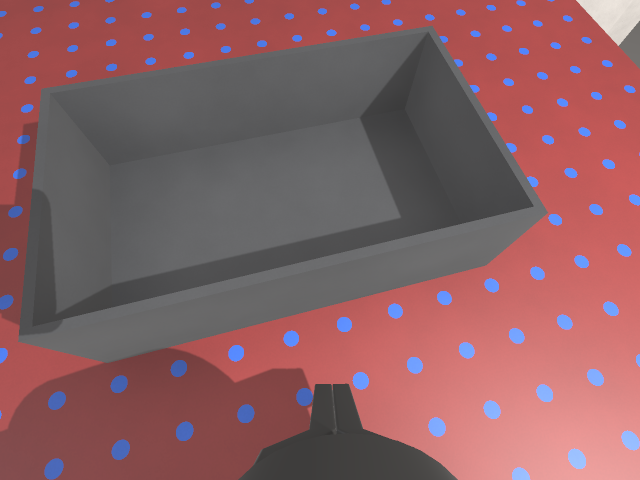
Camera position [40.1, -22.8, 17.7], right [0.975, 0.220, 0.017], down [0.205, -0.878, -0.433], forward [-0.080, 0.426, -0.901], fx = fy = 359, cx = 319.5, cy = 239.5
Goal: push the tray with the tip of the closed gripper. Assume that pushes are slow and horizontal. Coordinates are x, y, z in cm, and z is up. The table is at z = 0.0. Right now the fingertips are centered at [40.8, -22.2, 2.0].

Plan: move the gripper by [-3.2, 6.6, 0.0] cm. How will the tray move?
It slides along with almost no turn.

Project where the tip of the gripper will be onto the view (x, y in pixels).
[295, 239]

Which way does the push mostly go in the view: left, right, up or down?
up

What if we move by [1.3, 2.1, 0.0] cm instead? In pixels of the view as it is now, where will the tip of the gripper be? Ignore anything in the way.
[372, 354]
